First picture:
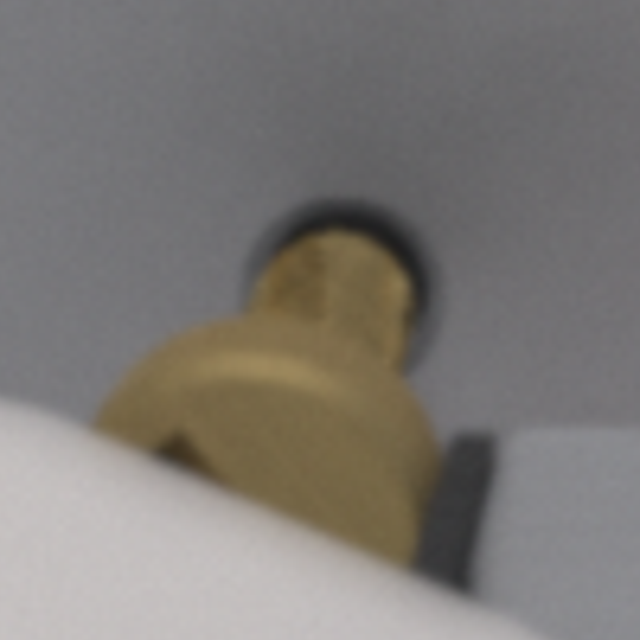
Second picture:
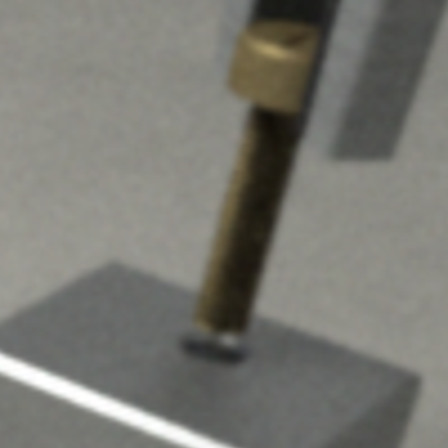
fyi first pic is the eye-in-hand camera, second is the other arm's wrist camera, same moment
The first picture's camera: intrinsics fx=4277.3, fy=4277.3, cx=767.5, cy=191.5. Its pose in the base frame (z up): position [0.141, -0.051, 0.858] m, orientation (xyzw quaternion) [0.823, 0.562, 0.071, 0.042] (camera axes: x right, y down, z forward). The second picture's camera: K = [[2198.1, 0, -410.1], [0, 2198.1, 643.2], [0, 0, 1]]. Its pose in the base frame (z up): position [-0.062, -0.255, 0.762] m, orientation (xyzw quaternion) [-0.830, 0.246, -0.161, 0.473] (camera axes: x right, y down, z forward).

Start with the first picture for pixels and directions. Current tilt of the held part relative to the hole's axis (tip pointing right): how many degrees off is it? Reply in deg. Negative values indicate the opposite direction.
-0.6
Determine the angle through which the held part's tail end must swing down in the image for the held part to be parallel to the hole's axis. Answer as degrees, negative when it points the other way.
0.0
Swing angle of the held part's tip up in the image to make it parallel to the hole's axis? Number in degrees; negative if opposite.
0.0
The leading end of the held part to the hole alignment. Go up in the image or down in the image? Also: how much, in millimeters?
down, 0.2 mm
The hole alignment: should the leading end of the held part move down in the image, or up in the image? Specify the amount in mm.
down, 0.2 mm
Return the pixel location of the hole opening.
[342, 297]
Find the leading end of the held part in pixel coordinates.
[334, 311]
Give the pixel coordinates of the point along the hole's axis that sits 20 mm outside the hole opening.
[299, 398]
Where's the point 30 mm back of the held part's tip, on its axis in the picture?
[271, 474]
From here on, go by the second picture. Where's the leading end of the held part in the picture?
[219, 325]
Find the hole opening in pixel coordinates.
[214, 347]
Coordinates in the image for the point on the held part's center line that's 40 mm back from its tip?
[298, 40]
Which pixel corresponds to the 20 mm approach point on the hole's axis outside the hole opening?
[252, 213]
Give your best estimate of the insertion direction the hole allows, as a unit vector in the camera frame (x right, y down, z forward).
[-0.10, 0.83, 0.55]
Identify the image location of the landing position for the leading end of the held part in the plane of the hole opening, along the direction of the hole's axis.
[213, 348]
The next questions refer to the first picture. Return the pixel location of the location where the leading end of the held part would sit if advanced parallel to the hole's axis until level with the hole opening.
[341, 294]
